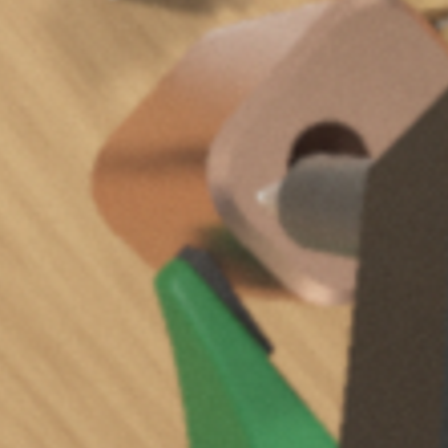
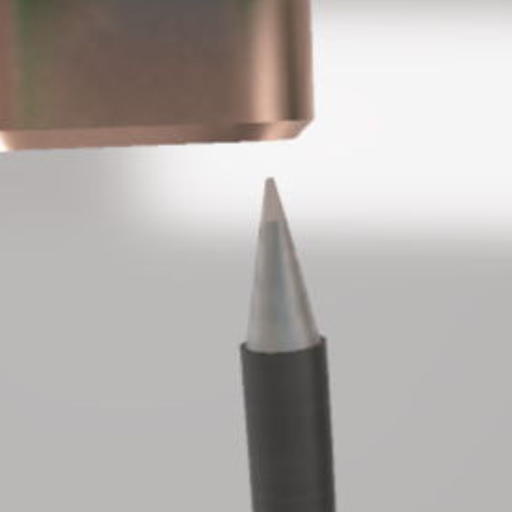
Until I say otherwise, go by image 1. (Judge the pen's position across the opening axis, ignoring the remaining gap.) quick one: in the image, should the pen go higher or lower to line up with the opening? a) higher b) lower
a

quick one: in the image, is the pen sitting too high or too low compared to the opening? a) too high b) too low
b

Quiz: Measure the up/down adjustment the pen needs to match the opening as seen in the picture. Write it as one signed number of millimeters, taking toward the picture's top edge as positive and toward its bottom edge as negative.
+2.4 mm

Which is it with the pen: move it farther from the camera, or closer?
Move it farther from the camera, 8.5 mm.

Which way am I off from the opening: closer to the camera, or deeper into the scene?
Closer to the camera.

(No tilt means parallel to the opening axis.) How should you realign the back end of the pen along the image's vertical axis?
Tilt it up

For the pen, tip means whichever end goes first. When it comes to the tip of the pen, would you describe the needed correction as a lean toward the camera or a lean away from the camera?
Toward

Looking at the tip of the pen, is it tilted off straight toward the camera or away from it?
Away
